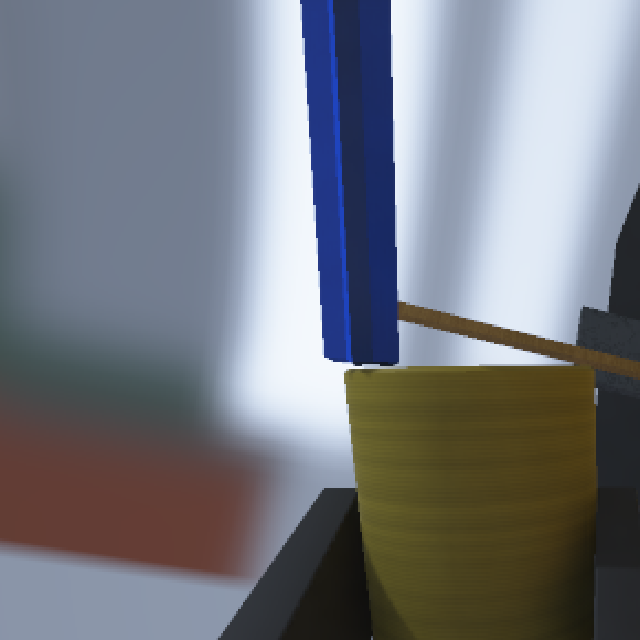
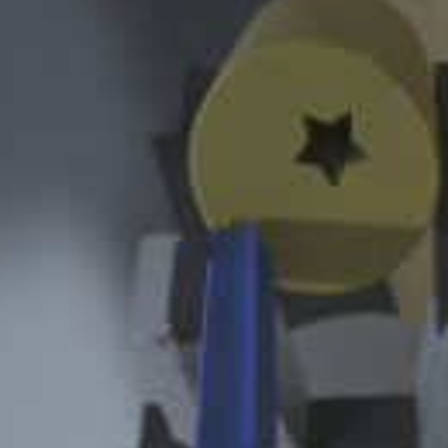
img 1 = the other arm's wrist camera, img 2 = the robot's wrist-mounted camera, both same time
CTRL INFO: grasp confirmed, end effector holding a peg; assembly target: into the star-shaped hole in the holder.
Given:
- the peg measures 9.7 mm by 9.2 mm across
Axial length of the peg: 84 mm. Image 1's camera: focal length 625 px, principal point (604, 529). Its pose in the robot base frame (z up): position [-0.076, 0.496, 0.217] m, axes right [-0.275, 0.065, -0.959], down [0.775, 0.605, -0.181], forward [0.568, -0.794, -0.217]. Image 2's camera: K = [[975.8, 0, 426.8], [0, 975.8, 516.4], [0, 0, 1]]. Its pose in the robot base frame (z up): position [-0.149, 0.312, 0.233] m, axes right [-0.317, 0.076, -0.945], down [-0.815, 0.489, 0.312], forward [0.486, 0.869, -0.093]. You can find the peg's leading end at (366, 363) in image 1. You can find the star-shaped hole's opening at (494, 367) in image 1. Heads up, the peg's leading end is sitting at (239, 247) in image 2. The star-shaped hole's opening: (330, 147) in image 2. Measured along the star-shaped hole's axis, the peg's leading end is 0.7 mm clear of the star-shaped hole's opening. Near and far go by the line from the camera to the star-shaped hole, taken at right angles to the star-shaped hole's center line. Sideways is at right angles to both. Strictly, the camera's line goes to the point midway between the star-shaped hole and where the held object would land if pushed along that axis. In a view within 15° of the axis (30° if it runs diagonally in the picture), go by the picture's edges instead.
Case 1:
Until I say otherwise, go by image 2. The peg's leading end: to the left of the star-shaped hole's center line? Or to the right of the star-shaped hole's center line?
left

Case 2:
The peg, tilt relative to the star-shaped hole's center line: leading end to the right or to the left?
left

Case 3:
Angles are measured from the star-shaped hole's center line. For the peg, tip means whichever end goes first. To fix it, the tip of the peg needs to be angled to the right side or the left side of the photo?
It needs to be angled to the right side.

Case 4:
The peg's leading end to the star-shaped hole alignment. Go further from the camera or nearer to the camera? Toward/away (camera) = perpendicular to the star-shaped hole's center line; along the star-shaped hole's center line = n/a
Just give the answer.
nearer

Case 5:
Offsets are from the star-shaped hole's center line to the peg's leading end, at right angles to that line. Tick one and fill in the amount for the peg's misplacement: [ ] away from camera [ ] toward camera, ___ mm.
Away from camera, 18.1 mm

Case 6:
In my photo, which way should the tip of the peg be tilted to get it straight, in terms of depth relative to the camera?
Away from the camera

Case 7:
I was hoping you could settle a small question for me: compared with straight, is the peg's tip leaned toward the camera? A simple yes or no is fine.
Yes

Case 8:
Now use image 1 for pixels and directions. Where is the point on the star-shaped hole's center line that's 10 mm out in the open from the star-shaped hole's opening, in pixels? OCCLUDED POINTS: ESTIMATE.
(490, 298)

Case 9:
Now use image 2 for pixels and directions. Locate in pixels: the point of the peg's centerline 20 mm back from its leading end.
(236, 319)

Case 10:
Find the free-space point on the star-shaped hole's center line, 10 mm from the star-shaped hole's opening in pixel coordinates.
(326, 170)

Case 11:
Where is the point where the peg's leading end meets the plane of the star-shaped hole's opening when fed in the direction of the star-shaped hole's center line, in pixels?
(239, 245)

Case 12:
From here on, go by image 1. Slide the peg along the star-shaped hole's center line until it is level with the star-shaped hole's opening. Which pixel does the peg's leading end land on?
(366, 368)

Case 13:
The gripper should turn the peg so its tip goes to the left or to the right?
So the tip goes to the right.

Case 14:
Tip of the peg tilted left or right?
Left
